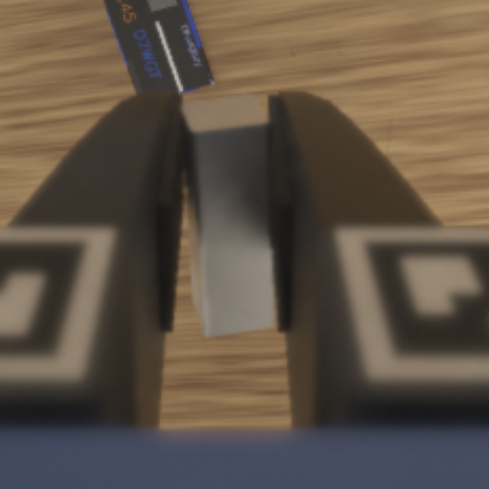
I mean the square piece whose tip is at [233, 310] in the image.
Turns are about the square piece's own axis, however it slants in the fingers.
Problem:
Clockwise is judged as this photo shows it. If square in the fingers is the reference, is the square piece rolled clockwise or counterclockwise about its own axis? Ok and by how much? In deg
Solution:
counterclockwise, 12°
